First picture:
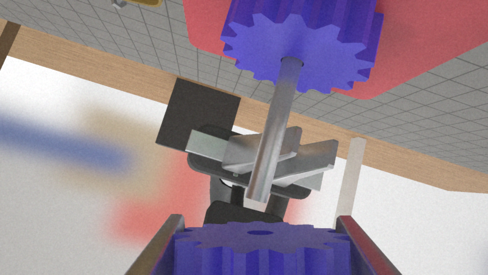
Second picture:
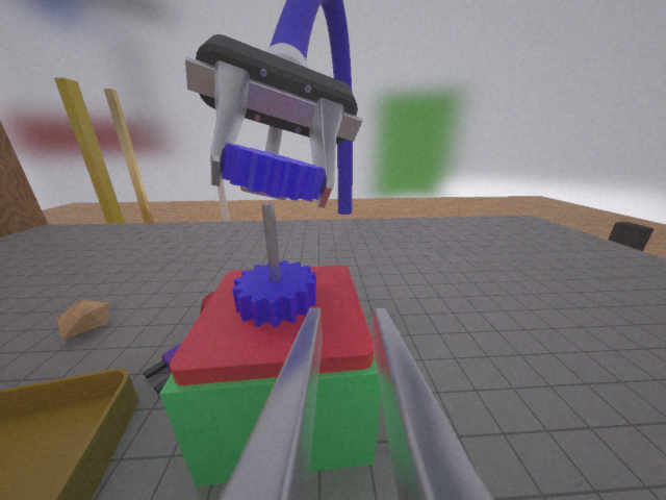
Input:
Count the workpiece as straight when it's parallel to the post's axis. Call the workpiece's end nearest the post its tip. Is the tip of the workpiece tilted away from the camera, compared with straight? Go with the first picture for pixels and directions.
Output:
No

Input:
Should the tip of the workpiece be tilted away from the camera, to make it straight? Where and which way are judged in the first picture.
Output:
Yes

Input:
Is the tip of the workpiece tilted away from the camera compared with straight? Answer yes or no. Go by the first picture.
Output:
no

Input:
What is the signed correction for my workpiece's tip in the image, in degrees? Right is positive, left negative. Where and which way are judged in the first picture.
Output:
15°

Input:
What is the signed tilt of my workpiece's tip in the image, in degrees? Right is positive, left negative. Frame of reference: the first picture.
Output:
-15°

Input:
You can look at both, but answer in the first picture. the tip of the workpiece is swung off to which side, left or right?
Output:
left

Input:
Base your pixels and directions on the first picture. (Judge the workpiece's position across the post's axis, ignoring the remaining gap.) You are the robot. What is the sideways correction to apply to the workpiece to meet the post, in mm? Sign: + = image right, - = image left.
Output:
-3.7 mm

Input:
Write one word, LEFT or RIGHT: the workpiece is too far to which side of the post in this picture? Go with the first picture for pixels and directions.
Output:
RIGHT
